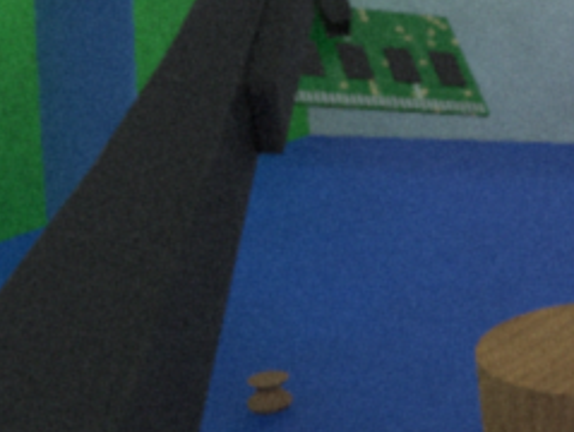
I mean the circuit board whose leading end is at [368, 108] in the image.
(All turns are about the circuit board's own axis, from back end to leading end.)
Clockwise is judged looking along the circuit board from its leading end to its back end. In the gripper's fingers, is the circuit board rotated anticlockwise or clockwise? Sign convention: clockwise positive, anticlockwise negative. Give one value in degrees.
16.4
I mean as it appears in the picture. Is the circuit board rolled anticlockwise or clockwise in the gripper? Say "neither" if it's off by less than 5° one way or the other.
Clockwise
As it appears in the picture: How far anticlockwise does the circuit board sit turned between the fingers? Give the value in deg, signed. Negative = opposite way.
-16.4
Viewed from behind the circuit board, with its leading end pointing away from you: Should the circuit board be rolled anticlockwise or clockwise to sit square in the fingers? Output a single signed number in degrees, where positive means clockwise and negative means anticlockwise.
16.4
